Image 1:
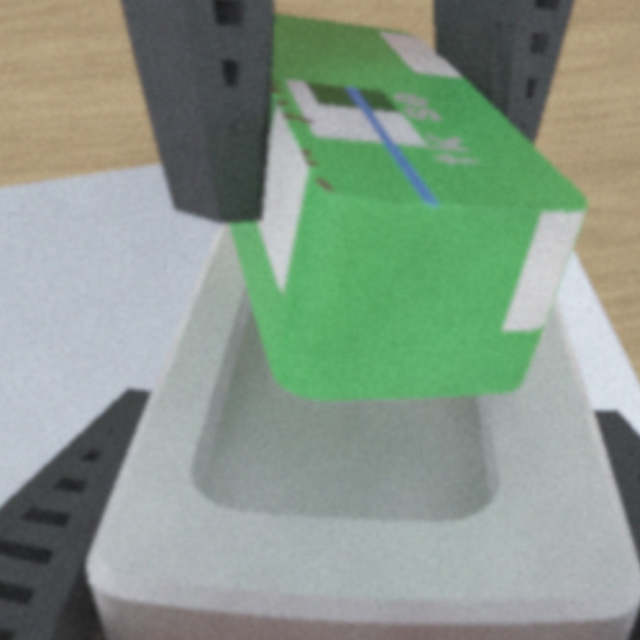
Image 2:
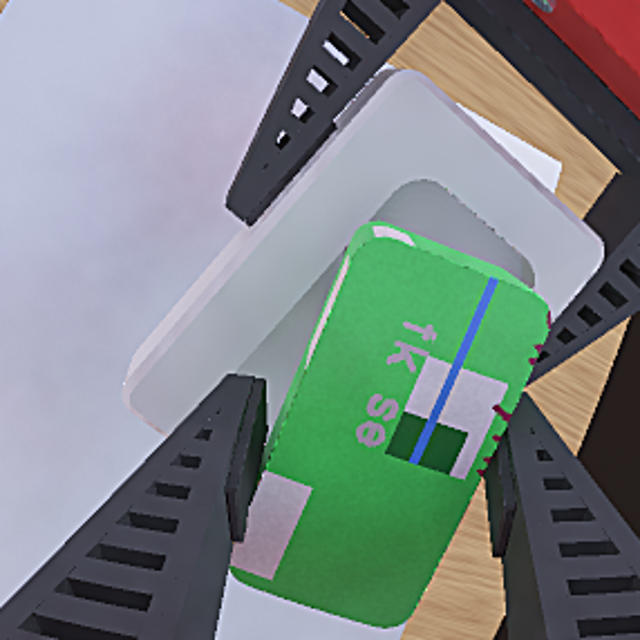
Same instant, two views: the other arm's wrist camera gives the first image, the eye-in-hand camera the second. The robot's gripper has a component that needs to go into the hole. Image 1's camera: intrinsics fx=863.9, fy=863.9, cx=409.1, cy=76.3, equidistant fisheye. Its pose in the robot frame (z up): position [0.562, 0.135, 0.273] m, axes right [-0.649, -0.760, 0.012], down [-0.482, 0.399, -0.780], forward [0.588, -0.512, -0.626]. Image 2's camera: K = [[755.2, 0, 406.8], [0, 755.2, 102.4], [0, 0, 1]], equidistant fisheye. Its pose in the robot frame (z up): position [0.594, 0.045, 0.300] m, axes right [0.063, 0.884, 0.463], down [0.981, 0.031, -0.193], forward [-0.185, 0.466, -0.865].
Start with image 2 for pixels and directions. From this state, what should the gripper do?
Swing the component's tail end 4° right and 9° away from the camera, pivoting on its leading end. Turn it 18° clockwise, as seen from its tail end. Shift the component 2.4 mm right and 3.2 mm towards the camera. Then guide it straight in.

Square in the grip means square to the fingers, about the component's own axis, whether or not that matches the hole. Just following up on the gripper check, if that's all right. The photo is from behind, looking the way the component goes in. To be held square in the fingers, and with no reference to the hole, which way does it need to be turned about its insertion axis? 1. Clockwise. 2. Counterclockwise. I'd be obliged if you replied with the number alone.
2
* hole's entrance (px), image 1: [353, 349]
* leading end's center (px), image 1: [344, 254]
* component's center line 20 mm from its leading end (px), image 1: [379, 106]
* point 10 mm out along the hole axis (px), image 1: [355, 283]
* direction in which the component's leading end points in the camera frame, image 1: [-0.23, 0.93, 0.29]
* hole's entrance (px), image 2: [372, 352]
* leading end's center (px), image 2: [377, 401]
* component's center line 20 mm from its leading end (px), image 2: [383, 448]
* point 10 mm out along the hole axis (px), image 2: [382, 375]
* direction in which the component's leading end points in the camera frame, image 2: [-0.08, 0.06, 0.99]
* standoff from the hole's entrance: 12.0 mm
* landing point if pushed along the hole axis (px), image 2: [366, 372]
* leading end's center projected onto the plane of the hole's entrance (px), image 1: [342, 333]

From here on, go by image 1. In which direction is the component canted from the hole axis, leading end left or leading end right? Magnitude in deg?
left, 10°

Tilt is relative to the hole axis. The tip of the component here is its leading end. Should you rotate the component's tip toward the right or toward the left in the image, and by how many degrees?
Toward the right, 10°
